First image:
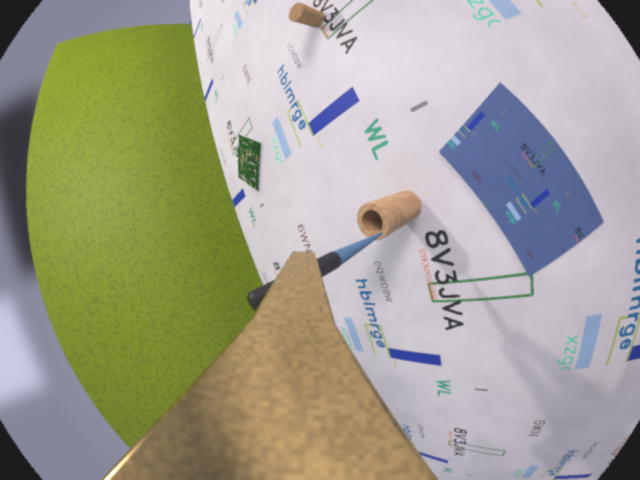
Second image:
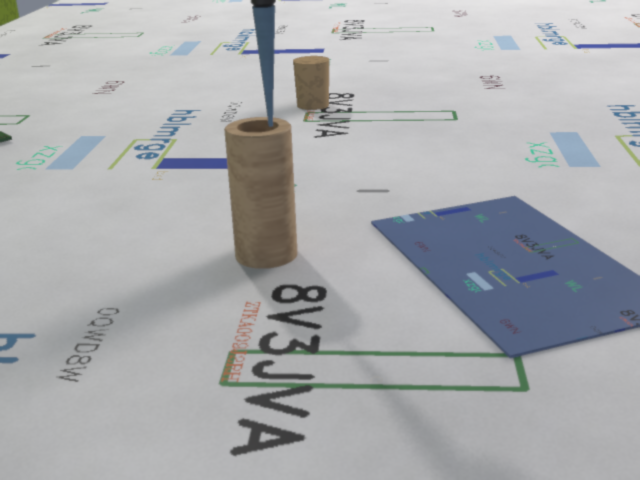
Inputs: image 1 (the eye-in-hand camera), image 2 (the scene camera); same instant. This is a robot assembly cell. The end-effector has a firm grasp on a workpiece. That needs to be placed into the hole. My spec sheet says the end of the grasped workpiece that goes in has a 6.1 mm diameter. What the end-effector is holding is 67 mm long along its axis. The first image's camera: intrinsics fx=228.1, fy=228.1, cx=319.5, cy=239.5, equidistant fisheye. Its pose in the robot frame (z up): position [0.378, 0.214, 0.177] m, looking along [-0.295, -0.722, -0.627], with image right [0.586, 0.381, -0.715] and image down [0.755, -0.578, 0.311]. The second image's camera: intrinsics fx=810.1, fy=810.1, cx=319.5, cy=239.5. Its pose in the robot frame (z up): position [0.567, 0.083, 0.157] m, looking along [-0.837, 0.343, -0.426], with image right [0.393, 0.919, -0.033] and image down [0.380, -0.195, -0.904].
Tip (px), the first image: (381, 233)
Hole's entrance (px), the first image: (372, 221)
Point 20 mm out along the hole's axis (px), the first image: (345, 234)
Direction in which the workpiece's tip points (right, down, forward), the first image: [0.71, -0.31, 0.63]
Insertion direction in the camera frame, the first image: [0.71, -0.31, 0.63]
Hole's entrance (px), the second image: (257, 126)
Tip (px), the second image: (270, 125)
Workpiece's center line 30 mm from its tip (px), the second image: (264, 14)
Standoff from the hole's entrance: 2.0 mm
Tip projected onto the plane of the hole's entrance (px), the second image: (271, 132)
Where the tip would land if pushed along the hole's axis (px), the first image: (383, 232)
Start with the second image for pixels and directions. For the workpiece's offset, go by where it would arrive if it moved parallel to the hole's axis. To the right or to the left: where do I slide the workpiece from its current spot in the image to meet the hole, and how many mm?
To the left, 3.7 mm
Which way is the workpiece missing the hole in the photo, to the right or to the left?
It's missing it to the right.
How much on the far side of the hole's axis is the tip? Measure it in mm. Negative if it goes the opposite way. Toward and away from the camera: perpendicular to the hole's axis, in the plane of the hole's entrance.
-6.8
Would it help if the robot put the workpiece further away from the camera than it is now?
Yes
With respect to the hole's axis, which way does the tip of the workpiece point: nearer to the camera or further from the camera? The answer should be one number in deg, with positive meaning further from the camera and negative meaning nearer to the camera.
0
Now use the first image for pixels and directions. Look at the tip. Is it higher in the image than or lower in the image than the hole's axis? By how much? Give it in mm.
Lower, 6.9 mm
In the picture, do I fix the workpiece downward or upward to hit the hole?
Fix it upward in the picture.
